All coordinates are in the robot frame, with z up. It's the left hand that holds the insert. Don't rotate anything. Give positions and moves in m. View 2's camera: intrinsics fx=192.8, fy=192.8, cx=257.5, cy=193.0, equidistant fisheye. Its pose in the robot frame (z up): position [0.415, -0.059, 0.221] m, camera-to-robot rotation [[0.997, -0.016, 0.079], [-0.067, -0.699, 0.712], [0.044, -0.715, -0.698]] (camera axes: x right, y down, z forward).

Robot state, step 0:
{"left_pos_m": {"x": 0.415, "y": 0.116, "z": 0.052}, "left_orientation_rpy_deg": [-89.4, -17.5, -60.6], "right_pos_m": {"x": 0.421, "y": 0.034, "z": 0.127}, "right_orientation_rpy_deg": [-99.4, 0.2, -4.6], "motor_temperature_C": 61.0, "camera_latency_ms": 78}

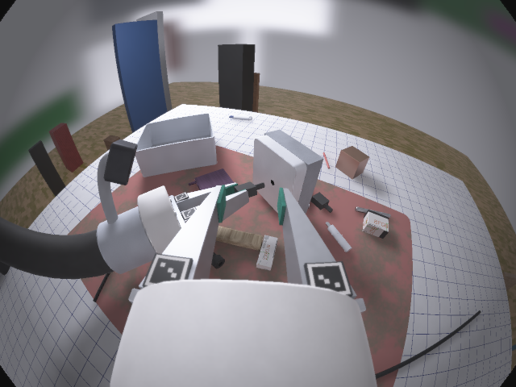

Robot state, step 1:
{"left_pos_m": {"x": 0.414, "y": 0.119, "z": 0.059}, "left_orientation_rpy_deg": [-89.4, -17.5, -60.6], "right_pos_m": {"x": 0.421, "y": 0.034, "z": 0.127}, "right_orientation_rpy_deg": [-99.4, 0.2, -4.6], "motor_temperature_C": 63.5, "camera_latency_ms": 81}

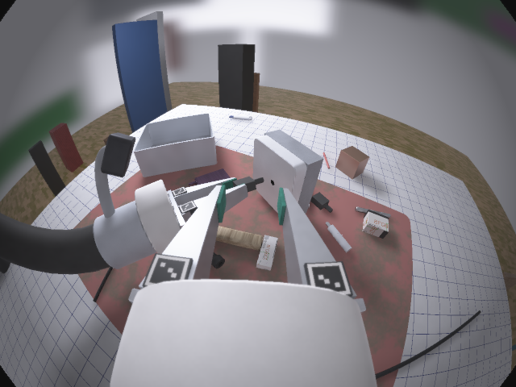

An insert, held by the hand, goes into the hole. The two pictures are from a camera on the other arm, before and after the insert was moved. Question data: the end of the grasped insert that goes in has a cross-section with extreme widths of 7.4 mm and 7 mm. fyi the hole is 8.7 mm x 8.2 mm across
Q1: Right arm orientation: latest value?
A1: [-99.4, 0.2, -4.6]
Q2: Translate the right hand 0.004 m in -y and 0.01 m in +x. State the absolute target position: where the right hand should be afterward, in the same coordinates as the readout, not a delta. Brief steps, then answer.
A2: Now at {"x": 0.421, "y": 0.034, "z": 0.127}
Move by {"x": 0.010, "y": -0.004, "z": 0.000}
x: 0.421 + 0.010 = 0.431
y: 0.034 - 0.004 = 0.030
z: 0.127 + 0.000 = 0.127
Answer: {"x": 0.431, "y": 0.030, "z": 0.127}
